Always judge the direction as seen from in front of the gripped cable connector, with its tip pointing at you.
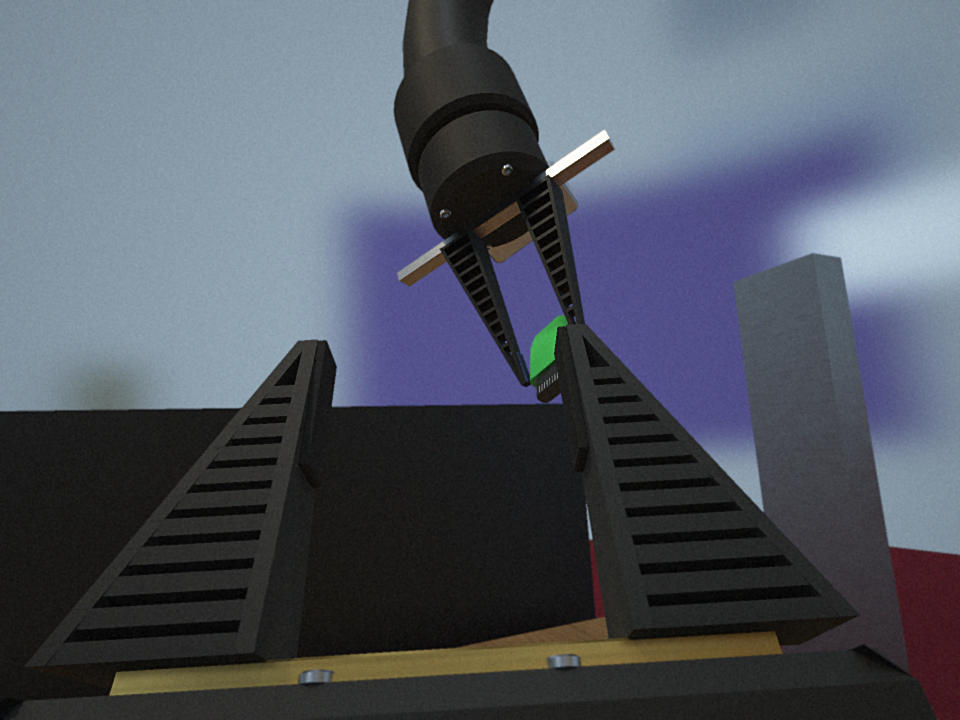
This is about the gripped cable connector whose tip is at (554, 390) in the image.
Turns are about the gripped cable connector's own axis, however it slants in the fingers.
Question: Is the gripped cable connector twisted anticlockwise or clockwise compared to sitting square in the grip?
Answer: anticlockwise
